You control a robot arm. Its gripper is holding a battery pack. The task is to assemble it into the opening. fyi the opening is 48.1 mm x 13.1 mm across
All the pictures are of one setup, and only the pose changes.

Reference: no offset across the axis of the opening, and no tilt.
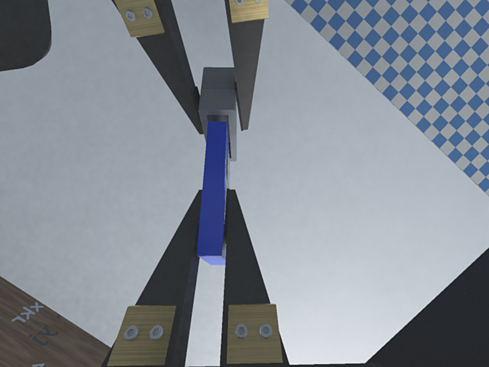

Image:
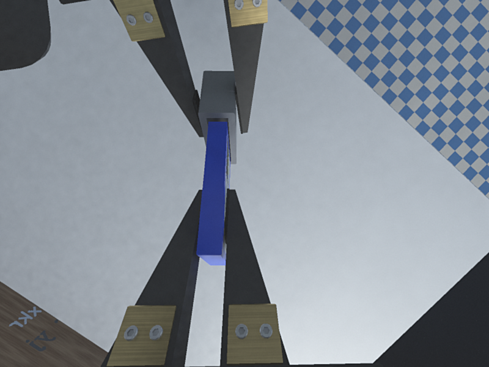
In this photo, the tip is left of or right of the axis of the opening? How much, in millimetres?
Right, 0.4 mm
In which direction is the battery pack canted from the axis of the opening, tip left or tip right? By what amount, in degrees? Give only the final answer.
Right, 0.3 degrees
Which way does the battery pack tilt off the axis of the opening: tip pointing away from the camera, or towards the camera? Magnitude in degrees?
Towards, 0.3 degrees
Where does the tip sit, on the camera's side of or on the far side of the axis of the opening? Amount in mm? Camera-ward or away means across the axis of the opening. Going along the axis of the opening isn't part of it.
Camera's side, 0.7 mm
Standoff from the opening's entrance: 2.0 mm

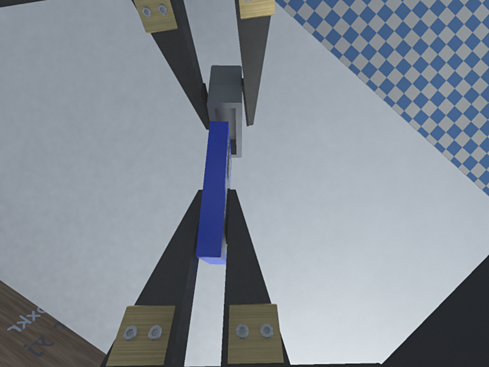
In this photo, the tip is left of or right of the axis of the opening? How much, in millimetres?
Left, 3.1 mm
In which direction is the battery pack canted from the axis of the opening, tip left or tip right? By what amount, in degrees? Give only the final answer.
Right, 1.0 degrees
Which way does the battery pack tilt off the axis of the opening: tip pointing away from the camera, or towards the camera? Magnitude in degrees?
Towards, 4.4 degrees
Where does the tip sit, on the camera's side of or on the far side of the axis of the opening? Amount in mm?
Camera's side, 2.0 mm
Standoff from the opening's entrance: 10.1 mm

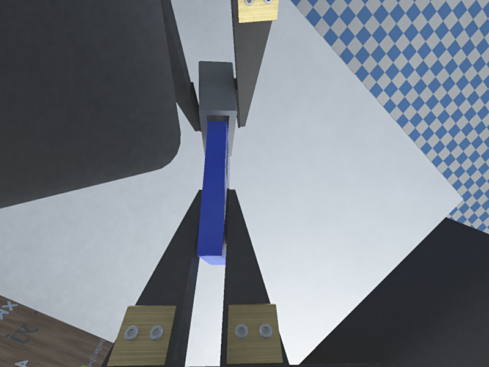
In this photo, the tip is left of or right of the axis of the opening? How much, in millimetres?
Right, 1.4 mm
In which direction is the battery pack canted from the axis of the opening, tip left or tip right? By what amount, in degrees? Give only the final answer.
Right, 4.6 degrees
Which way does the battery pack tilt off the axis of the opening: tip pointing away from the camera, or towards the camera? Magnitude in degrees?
Away, 5.6 degrees
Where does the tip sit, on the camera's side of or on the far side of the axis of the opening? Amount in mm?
Far side, 2.0 mm
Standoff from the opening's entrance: 3.9 mm

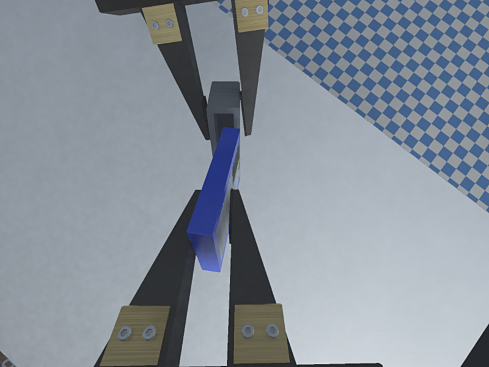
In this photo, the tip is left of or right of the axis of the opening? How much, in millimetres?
Right, 5.8 mm
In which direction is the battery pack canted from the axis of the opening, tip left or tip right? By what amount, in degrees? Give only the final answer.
Right, 8.9 degrees
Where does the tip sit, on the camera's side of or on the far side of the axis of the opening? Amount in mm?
Far side, 4.4 mm
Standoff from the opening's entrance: 6.9 mm

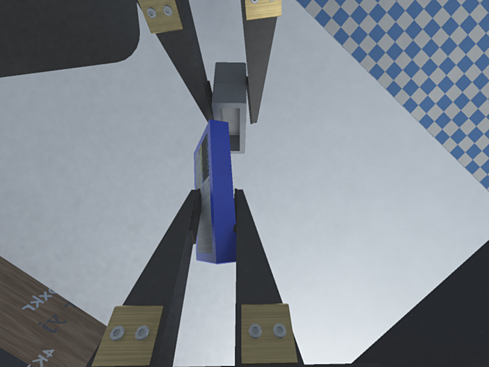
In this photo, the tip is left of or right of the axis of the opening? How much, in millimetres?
Left, 15.0 mm
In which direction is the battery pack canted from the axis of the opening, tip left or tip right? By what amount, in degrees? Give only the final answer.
Left, 6.0 degrees
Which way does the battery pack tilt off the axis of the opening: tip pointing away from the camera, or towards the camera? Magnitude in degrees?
Towards, 8.4 degrees
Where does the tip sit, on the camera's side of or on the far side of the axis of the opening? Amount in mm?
Camera's side, 8.2 mm
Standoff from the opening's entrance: 13.2 mm

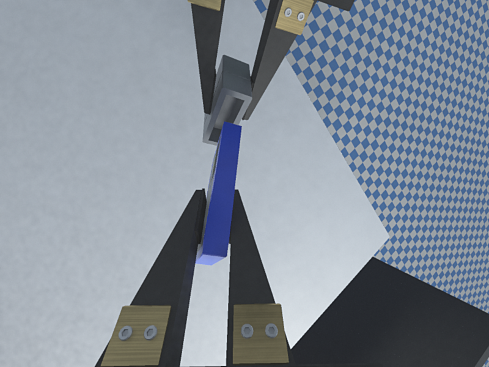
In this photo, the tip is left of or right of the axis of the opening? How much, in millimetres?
Right, 0.8 mm
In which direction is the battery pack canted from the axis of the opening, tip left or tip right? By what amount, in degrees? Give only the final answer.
Right, 6.7 degrees
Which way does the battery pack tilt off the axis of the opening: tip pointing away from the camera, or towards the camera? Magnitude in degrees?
Towards, 3.3 degrees
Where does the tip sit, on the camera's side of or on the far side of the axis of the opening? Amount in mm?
Camera's side, 2.7 mm
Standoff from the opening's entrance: 24.2 mm

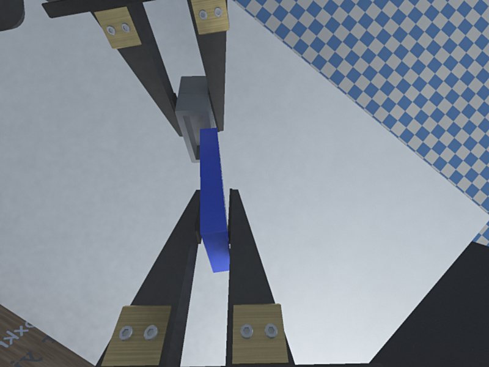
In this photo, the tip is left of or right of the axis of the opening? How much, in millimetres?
Right, 10.7 mm
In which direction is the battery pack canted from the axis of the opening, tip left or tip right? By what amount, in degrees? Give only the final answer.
Left, 3.0 degrees
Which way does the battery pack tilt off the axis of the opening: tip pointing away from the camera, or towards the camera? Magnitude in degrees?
Away, 11.8 degrees
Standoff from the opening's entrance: 13.8 mm
